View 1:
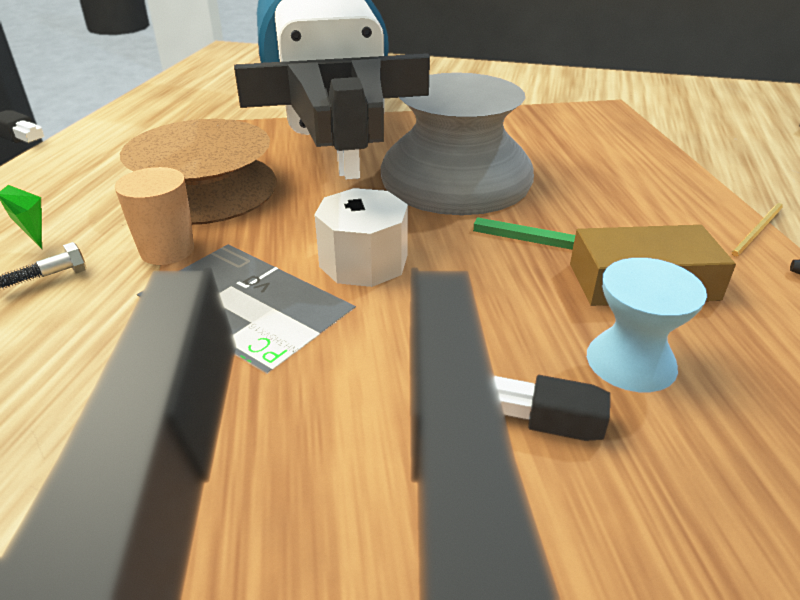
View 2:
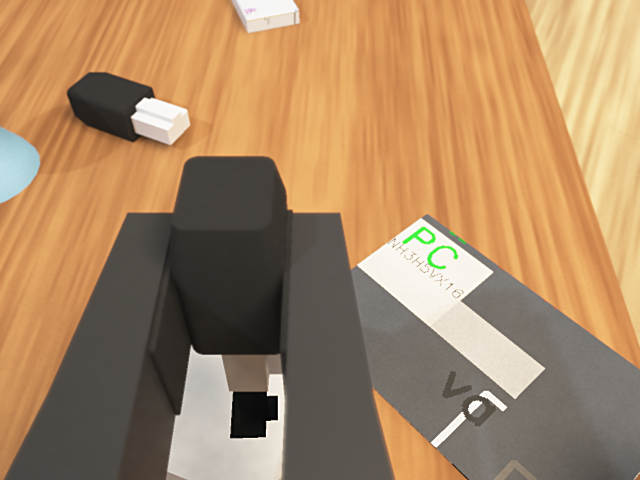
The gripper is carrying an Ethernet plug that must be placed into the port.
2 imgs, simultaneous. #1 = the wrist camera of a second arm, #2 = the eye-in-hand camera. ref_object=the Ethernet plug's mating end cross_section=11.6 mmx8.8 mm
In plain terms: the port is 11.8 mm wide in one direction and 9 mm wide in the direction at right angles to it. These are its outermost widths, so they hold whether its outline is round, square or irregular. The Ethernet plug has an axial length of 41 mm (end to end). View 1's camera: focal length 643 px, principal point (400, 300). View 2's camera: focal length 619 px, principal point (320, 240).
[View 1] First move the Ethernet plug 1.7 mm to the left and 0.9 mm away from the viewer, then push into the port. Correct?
No. That move goes the wrong way. Swing the Ethernet plug's rear end 2° away from the viewer, pivoting on its tip. Move the Ethernet plug 1.7 mm to the right and 0.9 mm away from the viewer. Then push it straight in.
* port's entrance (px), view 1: (356, 204)
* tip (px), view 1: (351, 172)
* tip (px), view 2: (251, 362)
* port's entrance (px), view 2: (249, 408)
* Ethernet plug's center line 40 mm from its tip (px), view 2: (226, 196)
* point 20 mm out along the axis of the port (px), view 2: (239, 357)
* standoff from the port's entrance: 17.0 mm
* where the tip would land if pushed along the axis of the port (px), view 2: (258, 405)
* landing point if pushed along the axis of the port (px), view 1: (352, 206)
